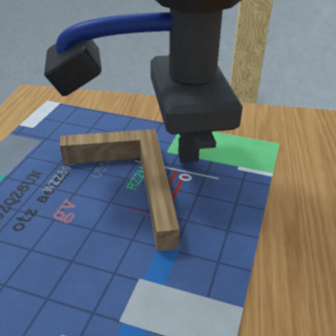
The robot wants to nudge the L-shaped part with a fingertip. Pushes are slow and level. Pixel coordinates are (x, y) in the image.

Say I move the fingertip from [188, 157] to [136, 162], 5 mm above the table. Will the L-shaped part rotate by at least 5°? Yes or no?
Yes
